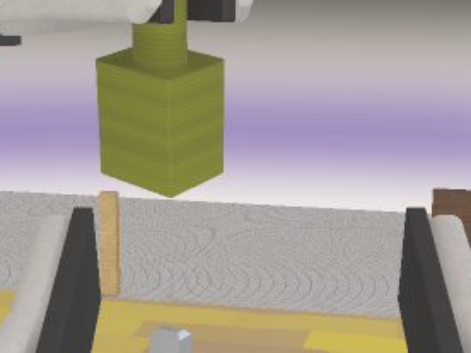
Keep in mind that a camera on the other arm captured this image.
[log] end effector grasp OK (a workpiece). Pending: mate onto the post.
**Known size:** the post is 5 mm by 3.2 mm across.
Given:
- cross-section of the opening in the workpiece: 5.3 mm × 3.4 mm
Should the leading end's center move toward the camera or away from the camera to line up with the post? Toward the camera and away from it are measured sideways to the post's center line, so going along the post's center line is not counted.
Toward

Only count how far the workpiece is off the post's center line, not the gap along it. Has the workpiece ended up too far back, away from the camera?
Yes

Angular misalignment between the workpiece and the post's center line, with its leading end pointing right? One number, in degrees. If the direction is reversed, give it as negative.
1

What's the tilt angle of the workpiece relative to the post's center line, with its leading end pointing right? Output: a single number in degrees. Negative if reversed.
1

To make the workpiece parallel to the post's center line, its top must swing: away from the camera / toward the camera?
Away

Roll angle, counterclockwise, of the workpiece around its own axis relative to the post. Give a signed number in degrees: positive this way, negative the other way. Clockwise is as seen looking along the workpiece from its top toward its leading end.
-9

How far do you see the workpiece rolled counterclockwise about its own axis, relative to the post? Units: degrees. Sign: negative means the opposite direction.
-9

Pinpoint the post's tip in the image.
(170, 329)

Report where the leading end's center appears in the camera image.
(162, 173)

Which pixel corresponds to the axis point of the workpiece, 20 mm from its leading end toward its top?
(159, 33)

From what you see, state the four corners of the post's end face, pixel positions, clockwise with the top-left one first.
(157, 328), (163, 325), (183, 329), (177, 332)

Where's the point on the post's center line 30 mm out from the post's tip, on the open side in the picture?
(169, 118)

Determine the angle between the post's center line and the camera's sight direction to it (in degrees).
72 degrees

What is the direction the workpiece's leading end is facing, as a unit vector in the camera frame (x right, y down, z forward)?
[-0.02, 0.90, 0.44]

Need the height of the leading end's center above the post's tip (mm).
22.1 mm

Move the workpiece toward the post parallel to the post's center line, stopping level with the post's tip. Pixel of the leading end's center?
(163, 324)
